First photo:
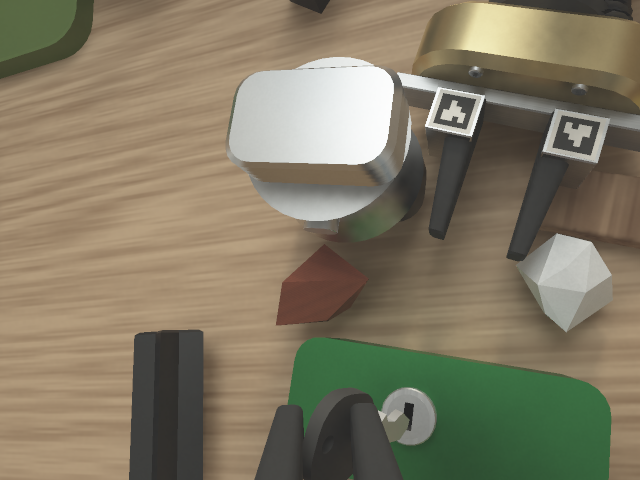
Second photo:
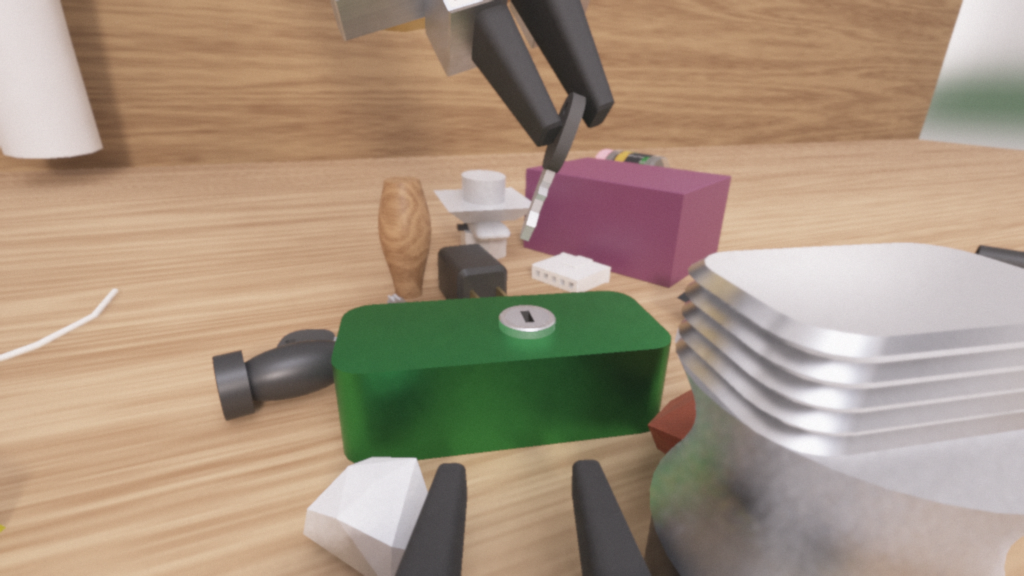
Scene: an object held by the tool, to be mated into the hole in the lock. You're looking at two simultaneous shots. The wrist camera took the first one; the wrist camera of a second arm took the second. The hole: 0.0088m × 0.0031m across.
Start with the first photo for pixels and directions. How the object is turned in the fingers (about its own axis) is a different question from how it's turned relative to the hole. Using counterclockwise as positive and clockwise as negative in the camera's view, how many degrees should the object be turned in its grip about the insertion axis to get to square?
+21°
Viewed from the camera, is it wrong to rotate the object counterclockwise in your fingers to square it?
No
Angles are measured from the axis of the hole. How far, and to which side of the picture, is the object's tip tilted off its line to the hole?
19° to the right
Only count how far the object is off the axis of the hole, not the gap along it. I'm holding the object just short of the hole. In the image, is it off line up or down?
up
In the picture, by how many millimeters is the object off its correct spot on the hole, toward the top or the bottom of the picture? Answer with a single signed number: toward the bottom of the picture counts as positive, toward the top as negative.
-2 mm
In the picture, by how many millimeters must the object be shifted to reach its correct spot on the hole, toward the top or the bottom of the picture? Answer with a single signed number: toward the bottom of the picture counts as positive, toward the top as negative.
+2 mm
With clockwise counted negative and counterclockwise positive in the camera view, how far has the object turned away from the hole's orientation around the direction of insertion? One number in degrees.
-9°
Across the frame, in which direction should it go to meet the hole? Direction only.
left
